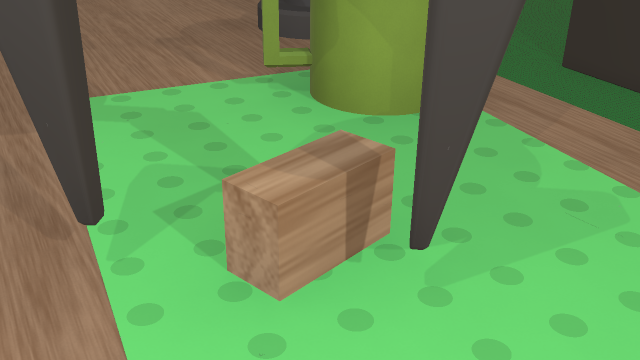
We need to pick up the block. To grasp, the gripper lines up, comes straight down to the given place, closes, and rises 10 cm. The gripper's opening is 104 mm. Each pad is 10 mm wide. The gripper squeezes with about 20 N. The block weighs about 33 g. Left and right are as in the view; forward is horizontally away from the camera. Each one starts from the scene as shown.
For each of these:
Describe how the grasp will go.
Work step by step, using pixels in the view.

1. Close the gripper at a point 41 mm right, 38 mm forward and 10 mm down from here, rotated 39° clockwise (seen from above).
Open fingertips: (278, 162) and (479, 258)
Their height above the table: 10 mm
Way in: clear.
The fingers overlap it by 26 mm from their tips.
Width at the pads: 25 mm
Once gripped, the pads press on it head-on.
Weight: about 33 g
Center of mass: (312, 208), 28 mm horizontally from the middle of where it's gripped
The pads can hold that.
Answer: It's held firmly, and lifts cleanly.

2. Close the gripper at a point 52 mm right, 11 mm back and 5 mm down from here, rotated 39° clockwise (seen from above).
Open fingertips: (301, 207) and (564, 343)
Their height above the table: 14 mm
Way in: a finger hits the block at (294, 157).
Answer: A finger hits the block on the way in.

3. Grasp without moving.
Open fingertips: (100, 220) and (409, 242)
Their height above the table: 20 mm
Way in: clear.
The fingers overlap it by 16 mm from their tips.
They meet a corner or a slope.
That's too steep for friction to hold.
Answer: It slips out as the fingers close.

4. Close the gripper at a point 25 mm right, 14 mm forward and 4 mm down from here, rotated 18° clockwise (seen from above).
Open fingertips: (202, 192) and (473, 257)
Their height above the table: 15 mm
Way in: clear.
The fingers overlap it by 20 mm from their tips.
Width at the pads: 28 mm
Once gripped, the pads press on it about 10° from head-on.
Weight: about 33 g
Center of mass: (312, 208), 3 mm horizontally from the middle of where it's gripped
The pads can hold that.
Answer: It's held firmly, and lifts cleanly.

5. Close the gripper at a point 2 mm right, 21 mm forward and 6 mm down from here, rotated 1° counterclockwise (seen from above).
Open fingertips: (123, 205) and (406, 223)
Their height above the table: 14 mm
Way in: clear.
The fingers overlap it by 22 mm from their tips.
Width at the pads: 31 mm
Once gripped, the pads press on it about 15° from head-on.
Weight: about 33 g
Center of mass: (312, 208), 0 mm horizontally from the middle of where it's gripped
The pads can hold that.
Answer: It's held firmly, and lifts cleanly.

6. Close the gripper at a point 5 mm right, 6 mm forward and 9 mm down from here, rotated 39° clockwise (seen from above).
Open fingertips: (183, 194) and (382, 315)
Their height above the table: 10 mm
Way in: clear.
The fingers overlap it by 25 mm from their tips.
Width at the pads: 25 mm
Once gripped, the pads press on it head-on.
Weight: about 33 g
Center of mass: (312, 208), 20 mm horizontally from the middle of where it's gripped
The pads can hold that.
Answer: It's held firmly, and lifts cleanly.

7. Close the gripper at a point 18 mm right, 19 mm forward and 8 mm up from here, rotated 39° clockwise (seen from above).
Open fingertips: (216, 142) and (424, 242)
Their height above the table: 27 mm
Way in: clear.
The fingers overlap it by 8 mm from their tips.
Width at the pads: 26 mm
Once gripped, the pads press on it head-on.
Weight: about 33 g
Center of mass: (312, 208), 2 mm horizontally from the middle of where it's gripped
The pads can hold that.
Answer: It's held firmly, and lifts cleanly.

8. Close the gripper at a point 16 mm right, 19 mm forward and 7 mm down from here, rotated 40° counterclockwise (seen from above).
Open fingertips: (164, 262) and (412, 185)
Their height above the table: 13 mm
Way in: clear.
The fingers overlap it by 23 mm from their tips.
Width at the pads: 63 mm
Once gripped, the pads press on it about 5° from head-on.
Weight: about 33 g
Center of mass: (312, 208), 4 mm horizontally from the middle of where it's gripped
The pads can hold that.
Answer: It's held firmly, and lifts cleanly.
